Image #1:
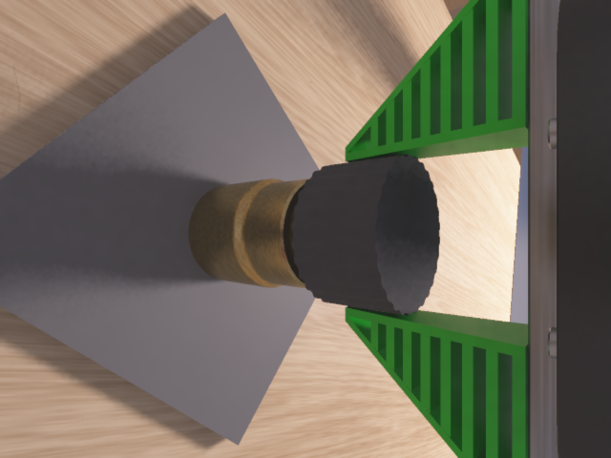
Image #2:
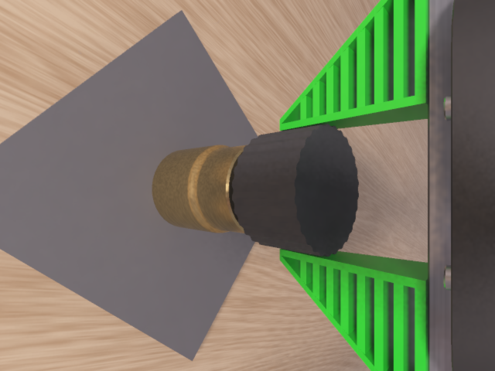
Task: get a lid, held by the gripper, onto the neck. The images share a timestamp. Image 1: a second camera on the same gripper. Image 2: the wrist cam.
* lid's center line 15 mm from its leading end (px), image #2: [307, 189]
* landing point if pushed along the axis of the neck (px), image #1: [320, 233]
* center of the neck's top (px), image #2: [259, 189]
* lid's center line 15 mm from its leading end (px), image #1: [382, 234]
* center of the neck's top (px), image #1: [321, 233]
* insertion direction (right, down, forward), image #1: [-0.75, 0.00, 0.66]
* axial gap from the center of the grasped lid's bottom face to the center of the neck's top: 6.0 mm
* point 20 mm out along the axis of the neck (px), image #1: [377, 234]

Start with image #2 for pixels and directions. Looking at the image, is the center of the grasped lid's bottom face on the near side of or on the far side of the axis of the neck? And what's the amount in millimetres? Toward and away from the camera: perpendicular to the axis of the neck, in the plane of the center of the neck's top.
0.0 mm
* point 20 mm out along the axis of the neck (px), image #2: [305, 189]
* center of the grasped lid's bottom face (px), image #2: [272, 189]
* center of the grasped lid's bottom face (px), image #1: [336, 233]

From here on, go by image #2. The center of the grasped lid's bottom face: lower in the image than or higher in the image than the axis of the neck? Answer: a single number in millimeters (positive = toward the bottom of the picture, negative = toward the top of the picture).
0.0

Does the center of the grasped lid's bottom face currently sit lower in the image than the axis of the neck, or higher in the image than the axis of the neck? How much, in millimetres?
0.0 mm

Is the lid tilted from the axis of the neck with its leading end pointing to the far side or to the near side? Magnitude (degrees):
far side, 2°

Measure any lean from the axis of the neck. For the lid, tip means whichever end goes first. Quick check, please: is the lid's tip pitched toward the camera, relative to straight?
No
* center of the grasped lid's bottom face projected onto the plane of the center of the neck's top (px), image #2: [259, 189]

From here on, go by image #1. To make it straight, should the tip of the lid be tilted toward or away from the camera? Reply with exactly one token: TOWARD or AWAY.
AWAY

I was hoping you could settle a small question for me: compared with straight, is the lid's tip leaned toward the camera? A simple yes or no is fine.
Yes

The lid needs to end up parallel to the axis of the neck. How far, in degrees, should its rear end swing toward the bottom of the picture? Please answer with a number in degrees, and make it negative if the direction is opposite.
0
